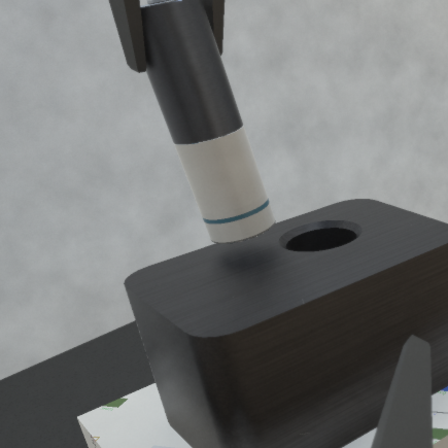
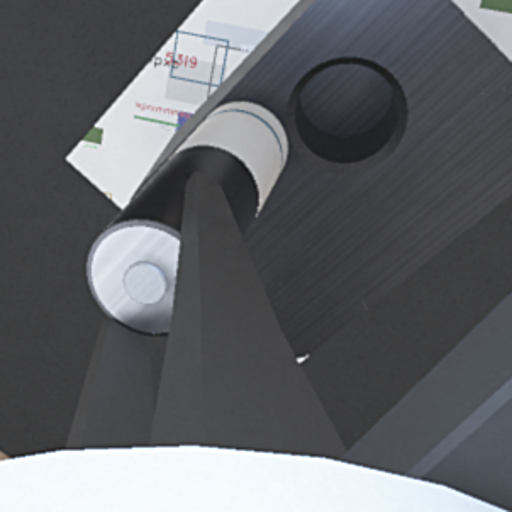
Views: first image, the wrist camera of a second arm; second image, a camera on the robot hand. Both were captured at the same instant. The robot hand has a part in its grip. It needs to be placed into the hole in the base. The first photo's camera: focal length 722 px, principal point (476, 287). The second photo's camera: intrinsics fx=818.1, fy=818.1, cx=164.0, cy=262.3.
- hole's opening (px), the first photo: (320, 235)
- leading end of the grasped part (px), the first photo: (243, 230)
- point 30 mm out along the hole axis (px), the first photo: (304, 145)
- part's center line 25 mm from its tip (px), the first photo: (217, 156)
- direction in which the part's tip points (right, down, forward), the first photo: [0.18, 0.87, 0.45]
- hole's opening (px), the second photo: (345, 117)
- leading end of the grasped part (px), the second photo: (243, 145)
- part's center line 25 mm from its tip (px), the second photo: (216, 183)
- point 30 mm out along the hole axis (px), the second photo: (346, 156)
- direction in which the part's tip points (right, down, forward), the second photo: [0.30, -0.43, 0.85]
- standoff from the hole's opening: 5 mm
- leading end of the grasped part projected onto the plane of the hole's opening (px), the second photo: (245, 139)
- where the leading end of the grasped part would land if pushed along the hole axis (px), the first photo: (247, 245)

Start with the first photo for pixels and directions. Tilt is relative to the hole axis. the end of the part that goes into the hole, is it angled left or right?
right

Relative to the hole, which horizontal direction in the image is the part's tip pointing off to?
Right

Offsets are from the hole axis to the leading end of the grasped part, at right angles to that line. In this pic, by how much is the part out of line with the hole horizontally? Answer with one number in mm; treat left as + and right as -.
+24 mm

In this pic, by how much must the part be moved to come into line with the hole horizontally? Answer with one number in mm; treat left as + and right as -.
-24 mm

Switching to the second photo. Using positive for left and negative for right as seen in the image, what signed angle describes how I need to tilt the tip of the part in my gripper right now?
6°

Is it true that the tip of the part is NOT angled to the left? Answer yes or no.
yes
